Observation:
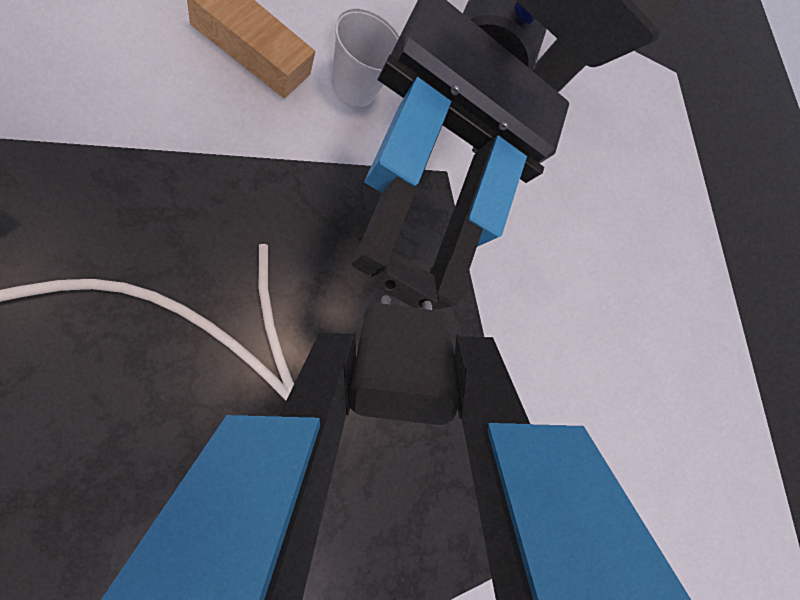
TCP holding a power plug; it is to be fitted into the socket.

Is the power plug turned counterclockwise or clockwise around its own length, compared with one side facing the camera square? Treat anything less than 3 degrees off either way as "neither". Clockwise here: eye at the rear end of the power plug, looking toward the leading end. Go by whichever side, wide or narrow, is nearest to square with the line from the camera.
clockwise

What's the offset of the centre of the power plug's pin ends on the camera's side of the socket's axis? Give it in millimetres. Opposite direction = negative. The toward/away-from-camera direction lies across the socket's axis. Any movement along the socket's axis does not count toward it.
0

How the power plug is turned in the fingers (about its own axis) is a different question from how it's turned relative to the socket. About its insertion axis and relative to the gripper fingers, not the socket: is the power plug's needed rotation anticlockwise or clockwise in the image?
anticlockwise

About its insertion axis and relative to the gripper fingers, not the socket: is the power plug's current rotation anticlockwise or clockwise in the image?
clockwise

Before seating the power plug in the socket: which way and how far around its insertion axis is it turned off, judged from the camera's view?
counterclockwise 25°

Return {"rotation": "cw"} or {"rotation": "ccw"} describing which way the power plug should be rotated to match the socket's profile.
{"rotation": "cw"}

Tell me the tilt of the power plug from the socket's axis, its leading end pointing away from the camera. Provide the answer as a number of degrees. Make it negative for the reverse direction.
+3

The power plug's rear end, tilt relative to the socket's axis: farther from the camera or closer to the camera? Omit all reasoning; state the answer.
closer

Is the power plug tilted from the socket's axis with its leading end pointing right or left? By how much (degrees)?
0 degrees

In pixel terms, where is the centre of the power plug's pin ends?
(406, 301)

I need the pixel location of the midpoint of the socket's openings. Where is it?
(407, 294)

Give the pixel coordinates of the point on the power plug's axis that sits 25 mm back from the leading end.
(405, 334)

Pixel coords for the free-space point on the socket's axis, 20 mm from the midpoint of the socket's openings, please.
(406, 320)

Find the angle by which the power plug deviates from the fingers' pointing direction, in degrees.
9

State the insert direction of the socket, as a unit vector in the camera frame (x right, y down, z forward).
[0.03, -0.57, 0.82]

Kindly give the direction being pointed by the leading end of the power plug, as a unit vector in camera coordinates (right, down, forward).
[0.03, -0.53, 0.85]

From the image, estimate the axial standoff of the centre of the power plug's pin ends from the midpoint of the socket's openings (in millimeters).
5

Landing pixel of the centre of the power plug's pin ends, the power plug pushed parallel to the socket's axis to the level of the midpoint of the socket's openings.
(406, 295)

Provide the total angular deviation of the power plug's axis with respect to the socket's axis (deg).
3
